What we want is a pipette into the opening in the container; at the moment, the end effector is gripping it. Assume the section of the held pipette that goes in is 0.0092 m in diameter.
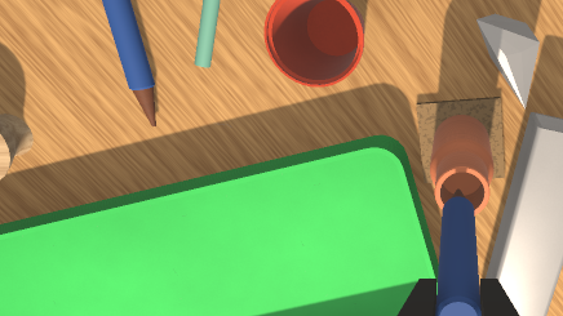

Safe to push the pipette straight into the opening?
Yes. It's lined up and straight, so guide it straight in.
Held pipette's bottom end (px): (458, 191)
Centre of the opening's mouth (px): (462, 193)
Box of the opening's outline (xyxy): [440, 172, 484, 213]
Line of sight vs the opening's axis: 21.5°
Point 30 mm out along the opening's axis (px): (462, 226)
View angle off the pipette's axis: 21.3°
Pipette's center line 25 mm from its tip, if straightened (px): (458, 218)
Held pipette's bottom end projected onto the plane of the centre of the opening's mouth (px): (458, 190)
